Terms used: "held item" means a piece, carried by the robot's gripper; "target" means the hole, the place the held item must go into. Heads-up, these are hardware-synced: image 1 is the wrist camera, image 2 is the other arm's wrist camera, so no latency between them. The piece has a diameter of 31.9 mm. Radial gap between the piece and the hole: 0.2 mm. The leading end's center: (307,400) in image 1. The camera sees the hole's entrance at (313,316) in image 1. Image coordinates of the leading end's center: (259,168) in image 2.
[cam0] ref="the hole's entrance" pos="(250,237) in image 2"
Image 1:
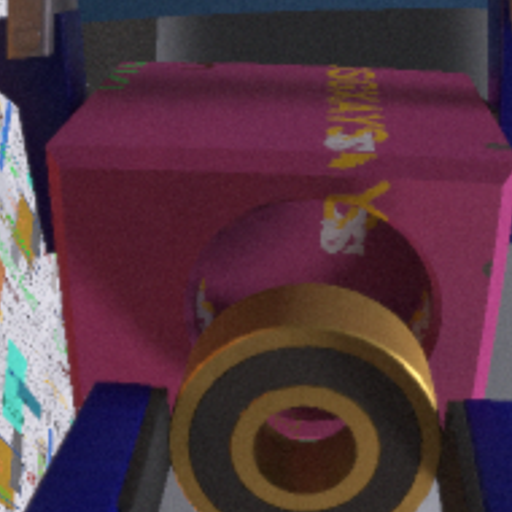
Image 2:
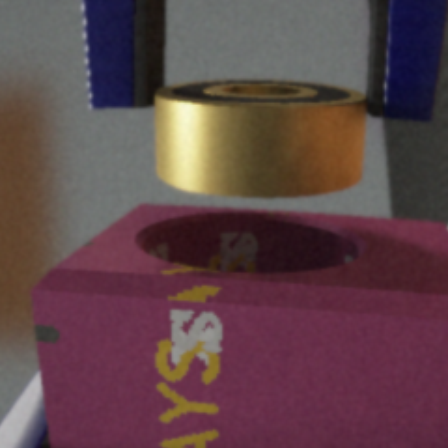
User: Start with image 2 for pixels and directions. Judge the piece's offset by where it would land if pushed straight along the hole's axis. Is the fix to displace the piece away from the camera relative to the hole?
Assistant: No
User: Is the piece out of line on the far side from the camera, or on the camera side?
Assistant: On the far side from the camera, 6.9 mm.
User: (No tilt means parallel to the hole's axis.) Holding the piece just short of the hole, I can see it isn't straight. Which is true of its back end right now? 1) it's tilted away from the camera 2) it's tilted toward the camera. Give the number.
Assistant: 2
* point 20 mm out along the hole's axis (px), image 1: (309,404)
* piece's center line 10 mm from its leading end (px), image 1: (305,441)
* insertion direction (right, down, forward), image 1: [0.08, -0.47, 0.88]
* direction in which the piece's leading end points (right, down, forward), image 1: [0.08, -0.38, 0.92]
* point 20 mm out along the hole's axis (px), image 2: (255,101)
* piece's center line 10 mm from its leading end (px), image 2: (260,105)
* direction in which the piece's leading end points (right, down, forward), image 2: [-0.01, 0.88, 0.47]
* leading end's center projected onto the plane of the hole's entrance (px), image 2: (257,226)
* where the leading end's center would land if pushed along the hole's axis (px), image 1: (309,360)
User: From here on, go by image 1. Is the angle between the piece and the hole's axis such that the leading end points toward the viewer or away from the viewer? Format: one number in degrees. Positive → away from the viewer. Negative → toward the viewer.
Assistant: 6
